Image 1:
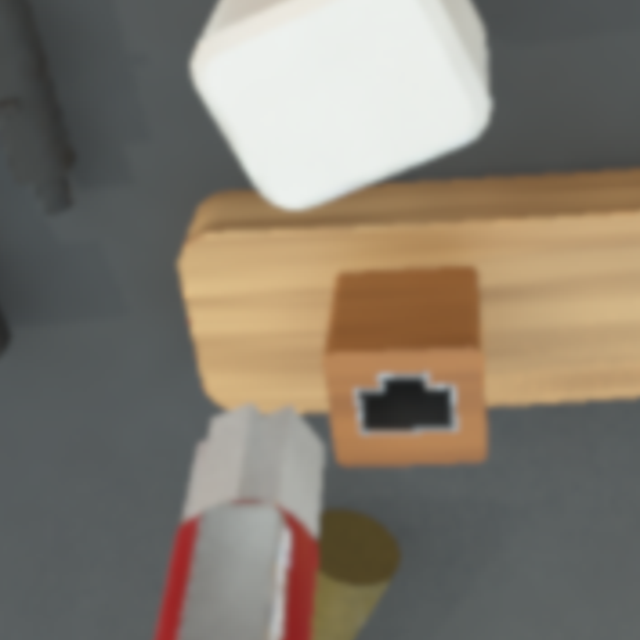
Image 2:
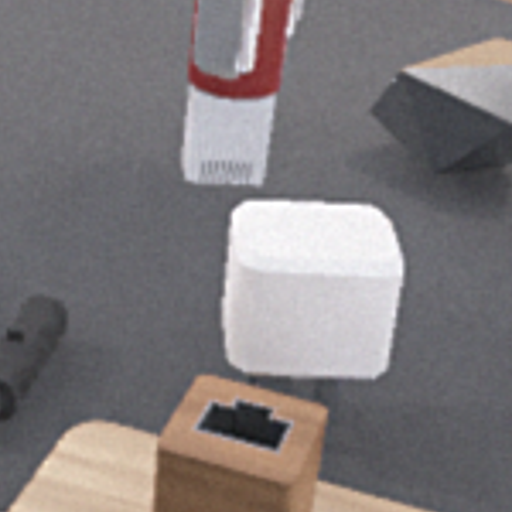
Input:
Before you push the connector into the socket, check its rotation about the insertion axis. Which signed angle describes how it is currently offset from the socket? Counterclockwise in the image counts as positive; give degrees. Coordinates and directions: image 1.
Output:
+25°

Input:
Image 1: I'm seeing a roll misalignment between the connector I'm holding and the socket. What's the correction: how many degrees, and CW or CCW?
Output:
25° CW

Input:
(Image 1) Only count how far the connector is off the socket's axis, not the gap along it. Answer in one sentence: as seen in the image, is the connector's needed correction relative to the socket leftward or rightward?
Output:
Its needed correction is rightward.

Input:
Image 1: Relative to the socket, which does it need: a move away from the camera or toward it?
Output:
away

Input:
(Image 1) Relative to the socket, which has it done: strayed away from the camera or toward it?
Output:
toward
